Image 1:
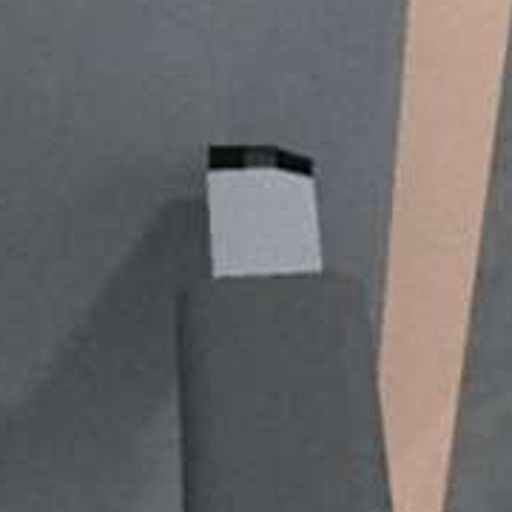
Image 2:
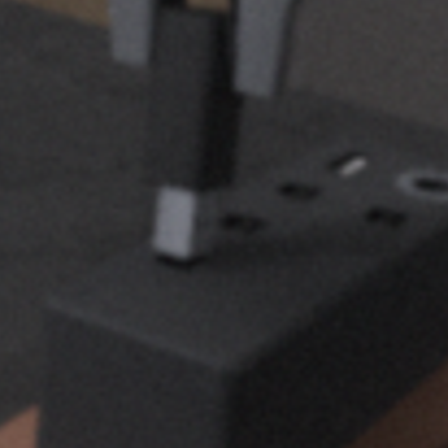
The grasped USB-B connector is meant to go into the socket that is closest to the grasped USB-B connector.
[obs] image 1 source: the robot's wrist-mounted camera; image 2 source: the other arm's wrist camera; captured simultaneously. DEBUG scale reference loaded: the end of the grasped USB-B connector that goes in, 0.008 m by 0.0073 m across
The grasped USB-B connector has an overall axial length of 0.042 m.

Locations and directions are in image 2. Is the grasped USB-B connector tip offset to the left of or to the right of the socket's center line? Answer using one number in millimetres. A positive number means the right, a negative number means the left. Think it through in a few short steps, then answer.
Tip at (180, 250), socket at (179, 259)
Gap along the axis ≈ 1.6 mm
Pushed straight in, it lands at (179, 258)
Its miss has a component of 0.1 px to the right
Scale that way ≈ 5.8 px/mm
Offset = 0.1 / 5.8 = 0.0 mm
Answer: 0.0
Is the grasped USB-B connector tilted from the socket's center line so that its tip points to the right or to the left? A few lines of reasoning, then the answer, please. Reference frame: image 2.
Tip at (180, 250)
30 mm back along its center line: (199, 79)
If it were straight, that would be at (193, 85)
The difference has a component of 4.8 px to the right
At about 5.91 px/mm, that's 4.8 / 5.91 = 0.8 mm
Its tail end leans asin(0.8 / 30) = 2° that way, so its tip points to the left
Answer: Left
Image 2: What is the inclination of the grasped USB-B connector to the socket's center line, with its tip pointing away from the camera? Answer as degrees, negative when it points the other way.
-9
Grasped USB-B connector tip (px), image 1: (261, 208)
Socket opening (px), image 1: (260, 193)
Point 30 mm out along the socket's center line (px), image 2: (192, 94)
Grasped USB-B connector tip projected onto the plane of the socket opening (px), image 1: (260, 193)
